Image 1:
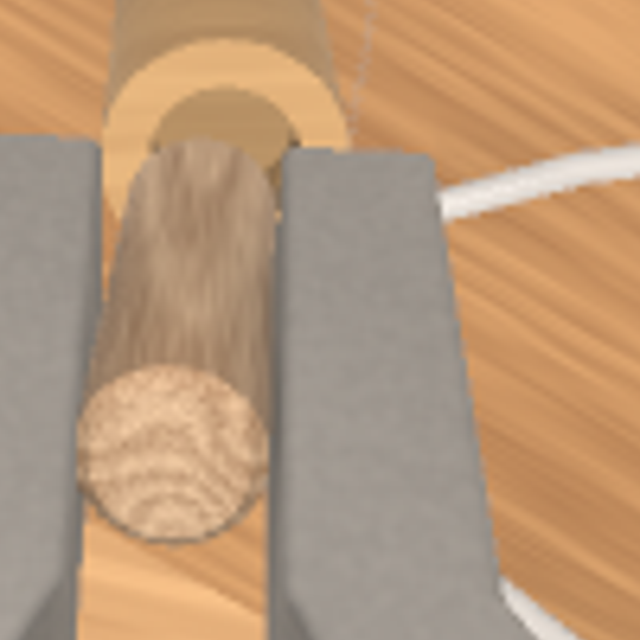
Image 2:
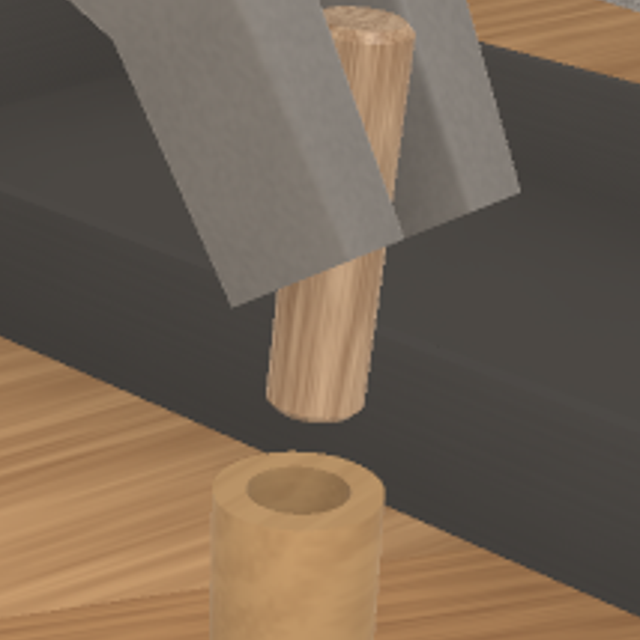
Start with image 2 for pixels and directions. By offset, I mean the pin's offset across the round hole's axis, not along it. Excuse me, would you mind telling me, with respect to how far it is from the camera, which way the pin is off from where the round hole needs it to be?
Too far from the camera
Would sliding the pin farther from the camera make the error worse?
Yes
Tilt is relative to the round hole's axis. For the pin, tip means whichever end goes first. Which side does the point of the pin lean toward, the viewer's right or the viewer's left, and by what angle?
The viewer's left, 4°
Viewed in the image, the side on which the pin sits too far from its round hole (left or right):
Right
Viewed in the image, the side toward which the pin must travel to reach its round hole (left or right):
Left
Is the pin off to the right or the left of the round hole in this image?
The right
